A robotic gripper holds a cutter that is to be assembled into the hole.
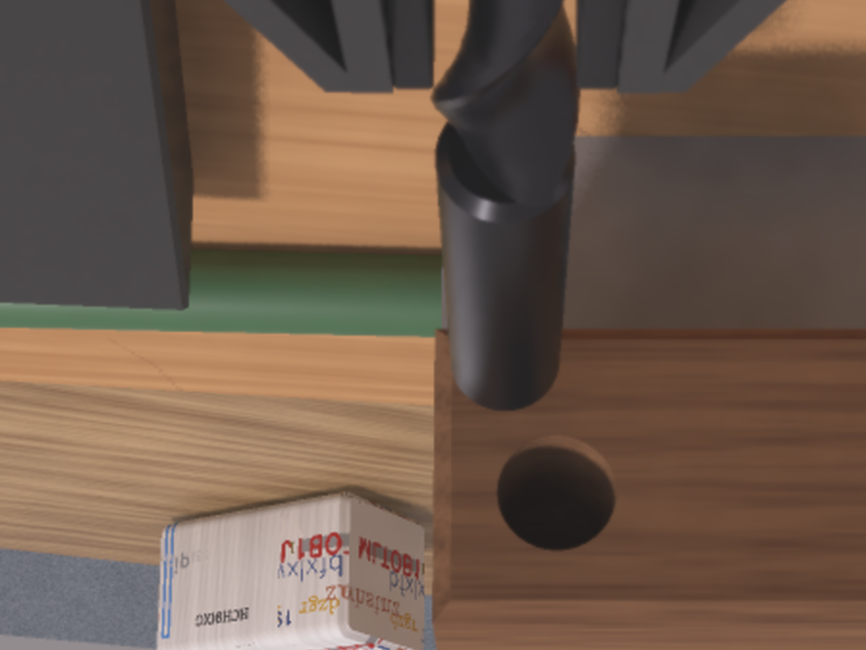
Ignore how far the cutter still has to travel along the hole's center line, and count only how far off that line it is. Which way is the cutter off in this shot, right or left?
It's off to the left.
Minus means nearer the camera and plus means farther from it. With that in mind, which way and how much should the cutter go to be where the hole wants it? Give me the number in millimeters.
-8.9 mm
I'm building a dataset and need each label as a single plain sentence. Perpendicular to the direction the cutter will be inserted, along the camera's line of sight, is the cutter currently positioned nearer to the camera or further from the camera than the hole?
It is positioned further from the camera.
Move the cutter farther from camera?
No
